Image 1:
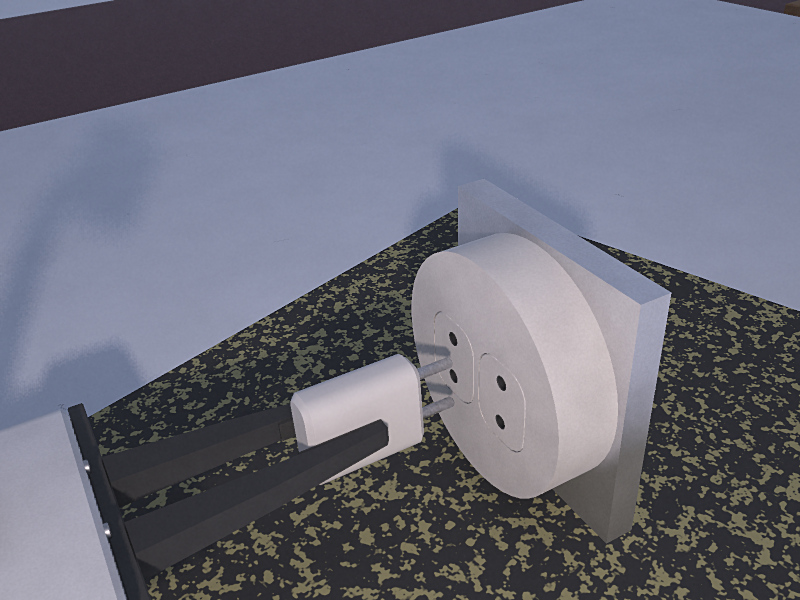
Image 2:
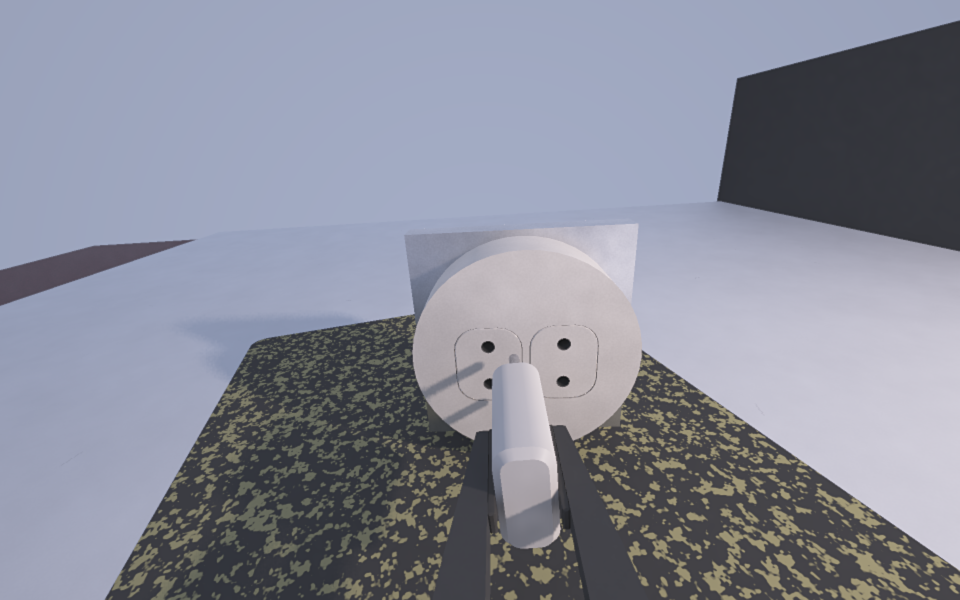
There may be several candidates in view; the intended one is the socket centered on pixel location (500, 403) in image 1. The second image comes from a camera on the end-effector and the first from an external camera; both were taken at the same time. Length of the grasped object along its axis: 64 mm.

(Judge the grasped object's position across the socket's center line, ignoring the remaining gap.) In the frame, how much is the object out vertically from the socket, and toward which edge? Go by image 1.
15 mm, toward the top edge

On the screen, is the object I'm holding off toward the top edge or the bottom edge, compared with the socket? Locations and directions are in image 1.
top

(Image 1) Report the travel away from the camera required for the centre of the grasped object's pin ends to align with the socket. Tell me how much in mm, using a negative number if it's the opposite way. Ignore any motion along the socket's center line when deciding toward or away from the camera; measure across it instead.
-16

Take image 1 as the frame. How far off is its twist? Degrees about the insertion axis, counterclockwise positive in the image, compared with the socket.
+3.3

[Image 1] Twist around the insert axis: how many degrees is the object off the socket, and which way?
3.3°, counterclockwise
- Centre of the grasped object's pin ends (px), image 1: (451, 381)
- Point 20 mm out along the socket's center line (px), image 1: (455, 422)
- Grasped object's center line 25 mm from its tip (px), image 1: (395, 404)
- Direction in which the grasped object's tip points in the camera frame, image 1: [0.87, -0.30, 0.39]
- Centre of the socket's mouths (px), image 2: (563, 363)
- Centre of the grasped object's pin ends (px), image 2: (515, 377)
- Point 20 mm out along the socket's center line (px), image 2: (572, 389)
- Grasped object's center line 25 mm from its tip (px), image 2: (519, 415)
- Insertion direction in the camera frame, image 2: [0.02, -0.37, 0.93]
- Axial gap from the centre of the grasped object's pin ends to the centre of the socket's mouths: 8 mm
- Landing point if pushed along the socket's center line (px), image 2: (514, 366)
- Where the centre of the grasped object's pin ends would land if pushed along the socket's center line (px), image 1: (468, 374)

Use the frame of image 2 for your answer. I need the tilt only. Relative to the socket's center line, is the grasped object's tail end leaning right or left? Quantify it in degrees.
0.0 deg
